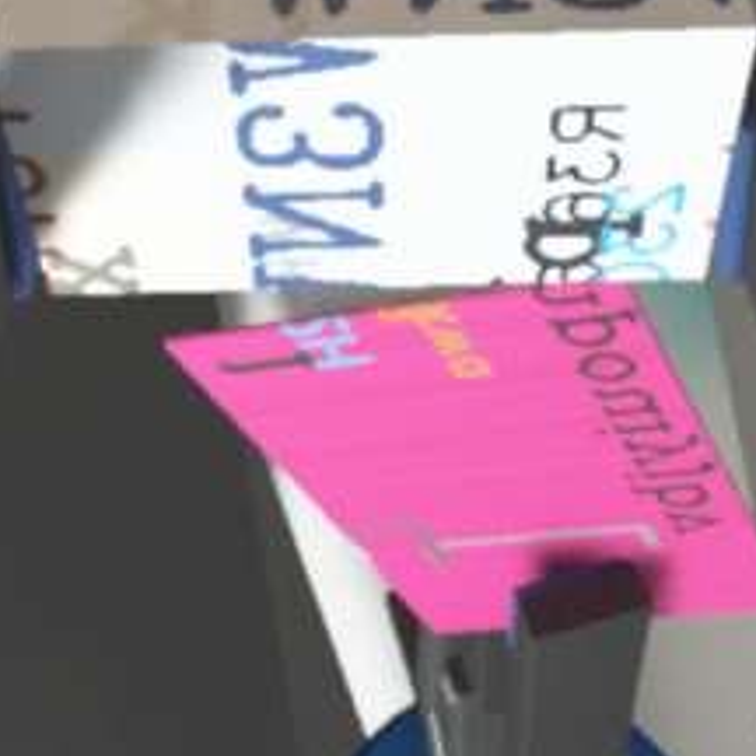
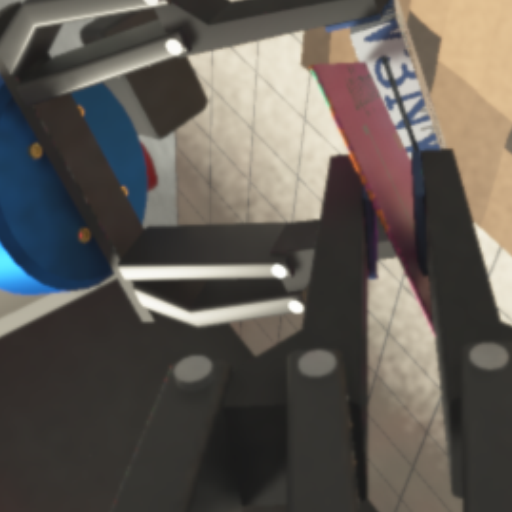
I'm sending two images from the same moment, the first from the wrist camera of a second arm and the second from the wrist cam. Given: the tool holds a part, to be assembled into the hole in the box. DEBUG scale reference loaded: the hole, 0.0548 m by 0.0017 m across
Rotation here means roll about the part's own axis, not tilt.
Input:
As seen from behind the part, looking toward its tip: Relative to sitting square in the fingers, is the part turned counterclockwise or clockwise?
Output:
counterclockwise

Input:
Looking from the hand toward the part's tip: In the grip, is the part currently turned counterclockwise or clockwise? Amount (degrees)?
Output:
counterclockwise, 22°

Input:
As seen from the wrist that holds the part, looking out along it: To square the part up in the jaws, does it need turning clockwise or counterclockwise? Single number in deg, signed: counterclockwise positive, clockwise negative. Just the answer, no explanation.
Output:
-22

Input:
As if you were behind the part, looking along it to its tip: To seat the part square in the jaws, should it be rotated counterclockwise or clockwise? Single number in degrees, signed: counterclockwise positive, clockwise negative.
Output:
-22
